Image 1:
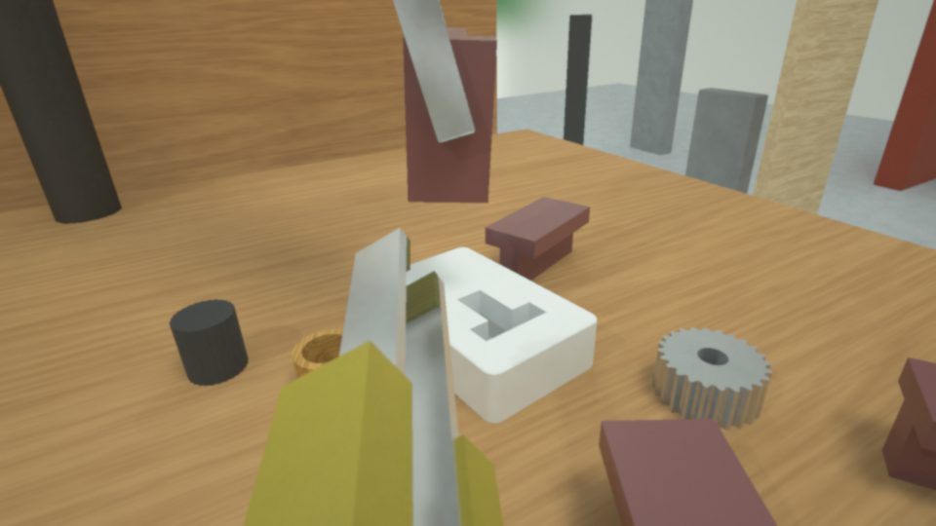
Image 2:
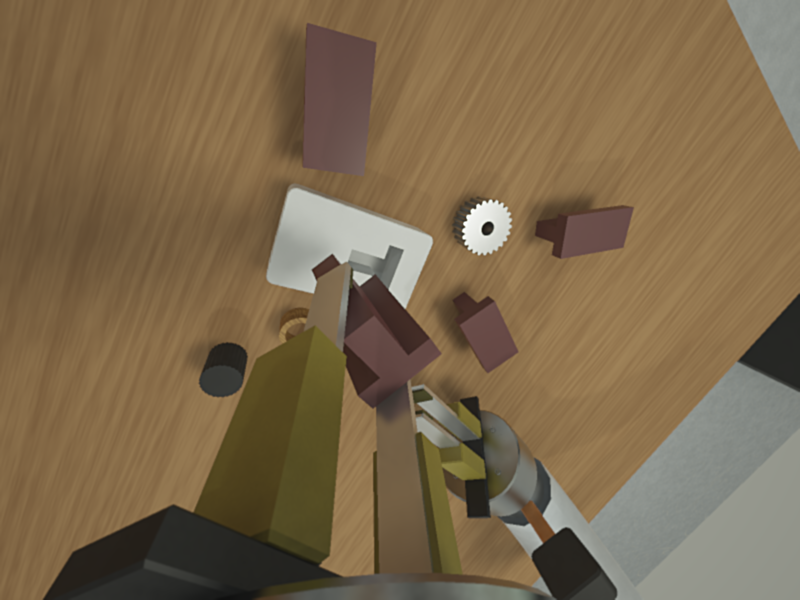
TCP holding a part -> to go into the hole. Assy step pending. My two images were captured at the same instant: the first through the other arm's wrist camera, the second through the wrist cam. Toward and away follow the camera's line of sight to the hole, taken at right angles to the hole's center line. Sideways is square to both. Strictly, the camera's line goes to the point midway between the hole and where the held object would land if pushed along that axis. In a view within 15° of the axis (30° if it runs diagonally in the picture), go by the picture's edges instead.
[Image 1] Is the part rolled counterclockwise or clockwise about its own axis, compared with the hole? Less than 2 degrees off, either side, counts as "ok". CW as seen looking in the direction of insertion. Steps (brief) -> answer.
Across its tip, its midline runs from x=410, y=186 to x=485, y=187
Matched to the hole, that would run from x=416, y=195 to x=477, y=179
So it's rolled about 35° clockwise
Final answer: clockwise

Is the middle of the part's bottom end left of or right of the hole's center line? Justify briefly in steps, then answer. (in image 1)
Tip at x=448, y=186, hole at x=491, y=309
Gap along the axis ≈ 53.6 mm
Pushed straight in, it lands at x=452, y=286
Its miss has a component of 38.1 px left
Scale that way ≈ 2.02 px/mm
Offset = 38.1 / 2.02 = 18.9 mm
Final answer: left

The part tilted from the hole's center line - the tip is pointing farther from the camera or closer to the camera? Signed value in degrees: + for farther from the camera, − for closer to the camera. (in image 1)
5

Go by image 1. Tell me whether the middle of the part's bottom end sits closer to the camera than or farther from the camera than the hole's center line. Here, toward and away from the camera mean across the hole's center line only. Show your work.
Image 1: tip at x=448, y=186, hole at x=491, y=309
Image 2: tip at x=342, y=285, hole at x=372, y=265
Let g be the gap along the axis, d the offset away from image 1's camera, and s the offset to the right in image 1
s ≈ -18.8 mm
In image 1 it looks 57.4 mm out along the axis: 0.85 g + 0.53 d + 0.02 s = 57.4
In image 2 it looks -0.5 mm out along the axis: 0.39 g - 0.92 d - 0.02 s = -0.5
Solving: g = 53.3 mm, d = 23.5 mm
Final answer: farther
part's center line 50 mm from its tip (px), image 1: x=449, y=76
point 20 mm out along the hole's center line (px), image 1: x=491, y=272
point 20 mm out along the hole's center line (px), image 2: x=379, y=275
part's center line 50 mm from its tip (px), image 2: x=371, y=333
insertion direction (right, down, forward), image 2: [-0.30, -0.41, 0.86]
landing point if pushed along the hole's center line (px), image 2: x=331, y=255
